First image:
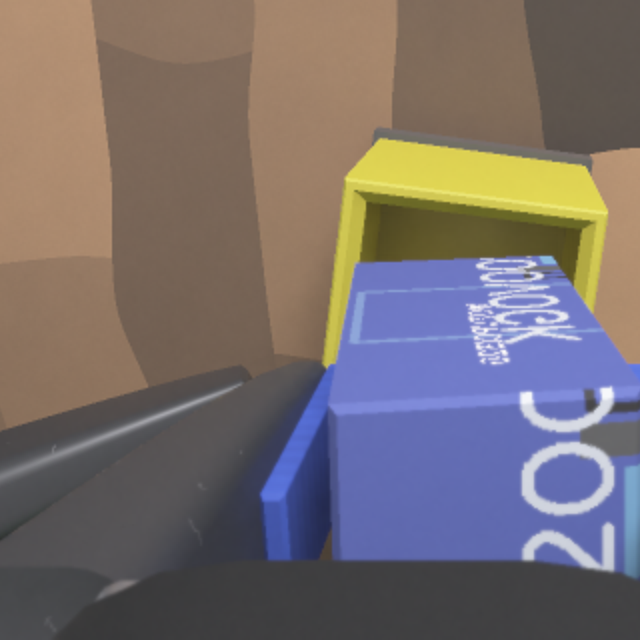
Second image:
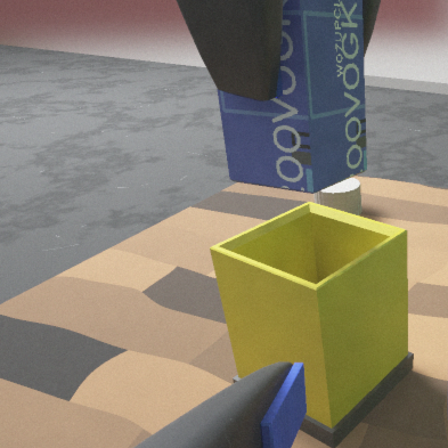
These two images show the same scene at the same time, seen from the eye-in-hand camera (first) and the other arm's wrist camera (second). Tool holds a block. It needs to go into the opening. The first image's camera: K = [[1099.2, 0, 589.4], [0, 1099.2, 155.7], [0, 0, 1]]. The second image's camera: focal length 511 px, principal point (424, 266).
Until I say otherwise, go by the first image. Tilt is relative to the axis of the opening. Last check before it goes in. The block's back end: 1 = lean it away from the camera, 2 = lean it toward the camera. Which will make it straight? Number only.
1
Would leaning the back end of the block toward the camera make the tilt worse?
Yes
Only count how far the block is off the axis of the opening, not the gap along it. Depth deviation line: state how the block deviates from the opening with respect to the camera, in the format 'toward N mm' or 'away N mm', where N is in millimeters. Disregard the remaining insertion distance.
toward 1.4 mm
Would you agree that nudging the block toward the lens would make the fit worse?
Yes
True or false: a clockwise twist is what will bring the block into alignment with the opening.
True
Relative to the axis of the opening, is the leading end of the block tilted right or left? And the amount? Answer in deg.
Left, 5°
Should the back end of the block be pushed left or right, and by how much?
Left, 5°
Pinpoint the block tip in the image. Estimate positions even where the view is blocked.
(456, 352)
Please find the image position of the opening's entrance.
(460, 323)
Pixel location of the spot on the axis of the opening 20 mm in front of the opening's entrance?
(455, 363)
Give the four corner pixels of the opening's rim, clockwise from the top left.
(365, 204), (582, 231), (552, 437), (339, 414)
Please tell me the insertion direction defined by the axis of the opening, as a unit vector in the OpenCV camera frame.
[-0.08, -0.14, 0.99]
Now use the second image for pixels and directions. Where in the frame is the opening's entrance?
(312, 238)
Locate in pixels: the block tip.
(301, 176)
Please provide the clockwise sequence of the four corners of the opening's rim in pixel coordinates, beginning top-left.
(227, 245), (309, 206), (391, 231), (315, 278)
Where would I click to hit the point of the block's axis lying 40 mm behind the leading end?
(289, 23)
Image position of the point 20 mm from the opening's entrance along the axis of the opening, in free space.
(305, 175)
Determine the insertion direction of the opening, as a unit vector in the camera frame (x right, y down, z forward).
[-0.01, 0.87, 0.50]
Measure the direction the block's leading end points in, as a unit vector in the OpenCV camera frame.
[-0.02, 0.91, 0.41]
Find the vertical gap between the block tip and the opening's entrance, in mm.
19.4 mm
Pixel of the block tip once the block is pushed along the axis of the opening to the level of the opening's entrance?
(308, 236)
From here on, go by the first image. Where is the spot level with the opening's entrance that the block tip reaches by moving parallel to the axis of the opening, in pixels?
(461, 314)
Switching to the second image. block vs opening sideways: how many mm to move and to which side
1.0 mm, right
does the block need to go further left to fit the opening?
no
